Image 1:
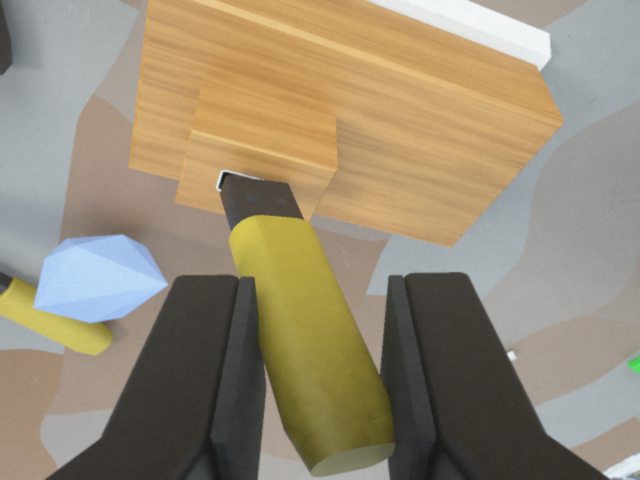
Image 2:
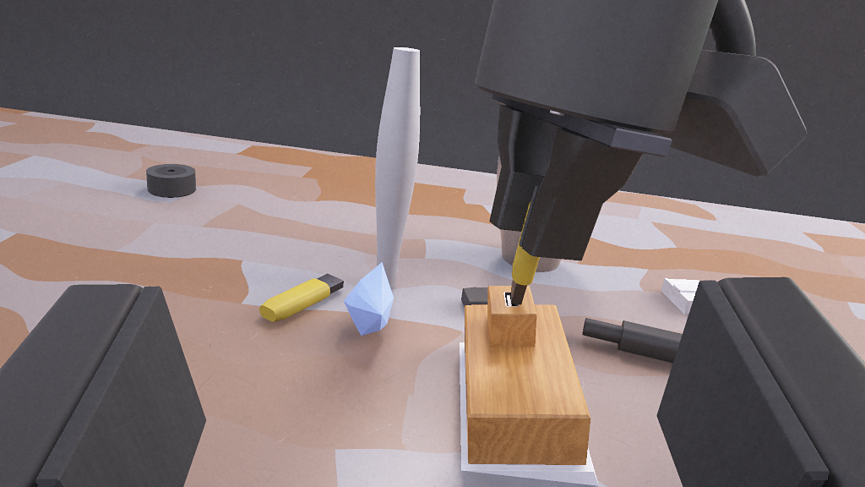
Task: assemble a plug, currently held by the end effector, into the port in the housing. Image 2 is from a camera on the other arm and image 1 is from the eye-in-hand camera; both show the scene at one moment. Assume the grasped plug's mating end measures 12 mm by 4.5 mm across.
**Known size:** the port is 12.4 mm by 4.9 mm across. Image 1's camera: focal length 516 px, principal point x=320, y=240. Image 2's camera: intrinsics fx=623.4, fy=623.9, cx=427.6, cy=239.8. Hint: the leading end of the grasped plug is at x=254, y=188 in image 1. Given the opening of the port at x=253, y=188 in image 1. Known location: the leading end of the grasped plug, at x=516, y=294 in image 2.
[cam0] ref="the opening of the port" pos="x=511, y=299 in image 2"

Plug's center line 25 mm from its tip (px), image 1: x=294, y=295
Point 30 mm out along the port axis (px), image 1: x=238, y=331
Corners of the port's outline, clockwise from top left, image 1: x=223, y=170, x=289, y=187, x=281, y=204, x=217, y=188
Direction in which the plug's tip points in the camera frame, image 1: [-0.32, -0.70, 0.64]
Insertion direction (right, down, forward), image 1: [-0.01, -0.77, 0.64]
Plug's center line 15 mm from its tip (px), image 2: x=523, y=268
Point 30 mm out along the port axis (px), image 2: x=513, y=234
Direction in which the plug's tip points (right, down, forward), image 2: [-0.12, 0.77, 0.63]
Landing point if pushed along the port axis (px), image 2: x=516, y=298
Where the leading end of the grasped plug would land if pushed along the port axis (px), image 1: x=255, y=180

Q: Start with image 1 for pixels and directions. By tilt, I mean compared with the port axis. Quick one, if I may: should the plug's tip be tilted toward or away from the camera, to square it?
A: Toward

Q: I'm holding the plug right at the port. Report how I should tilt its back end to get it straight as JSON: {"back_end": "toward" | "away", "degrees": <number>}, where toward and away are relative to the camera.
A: {"back_end": "away", "degrees": 5.6}

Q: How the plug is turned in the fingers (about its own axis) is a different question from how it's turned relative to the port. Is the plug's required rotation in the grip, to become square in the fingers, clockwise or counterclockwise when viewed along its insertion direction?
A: Counterclockwise

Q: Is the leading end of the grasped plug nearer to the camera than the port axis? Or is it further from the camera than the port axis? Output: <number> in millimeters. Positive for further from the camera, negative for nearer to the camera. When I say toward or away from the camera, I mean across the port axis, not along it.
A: -2.1

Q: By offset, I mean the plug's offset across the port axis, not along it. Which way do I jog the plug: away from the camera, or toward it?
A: away

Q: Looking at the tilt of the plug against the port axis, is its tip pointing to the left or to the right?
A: Left

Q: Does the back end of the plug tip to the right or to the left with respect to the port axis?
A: Right

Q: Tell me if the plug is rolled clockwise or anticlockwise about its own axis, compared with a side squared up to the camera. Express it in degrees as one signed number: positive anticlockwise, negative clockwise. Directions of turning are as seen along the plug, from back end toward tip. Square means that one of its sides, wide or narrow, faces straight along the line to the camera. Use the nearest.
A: -33.8

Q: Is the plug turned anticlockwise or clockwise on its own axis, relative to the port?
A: Clockwise
